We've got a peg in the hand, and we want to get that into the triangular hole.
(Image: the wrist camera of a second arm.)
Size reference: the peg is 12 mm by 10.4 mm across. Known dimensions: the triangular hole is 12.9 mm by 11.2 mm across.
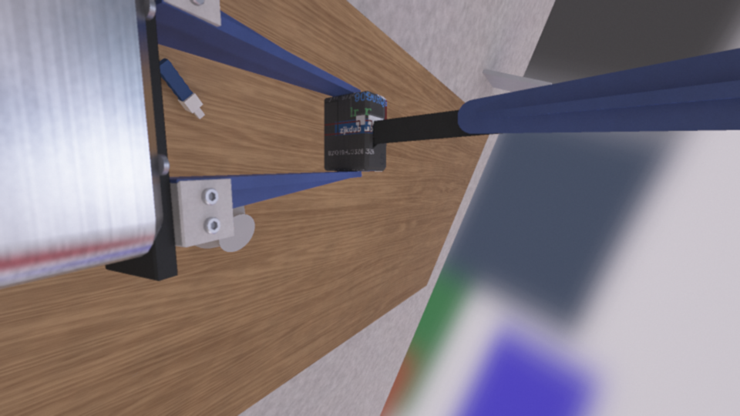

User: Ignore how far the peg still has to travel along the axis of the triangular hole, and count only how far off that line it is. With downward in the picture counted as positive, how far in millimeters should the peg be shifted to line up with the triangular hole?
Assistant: +2 mm

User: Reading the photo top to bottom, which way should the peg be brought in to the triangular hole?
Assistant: Toward the bottom
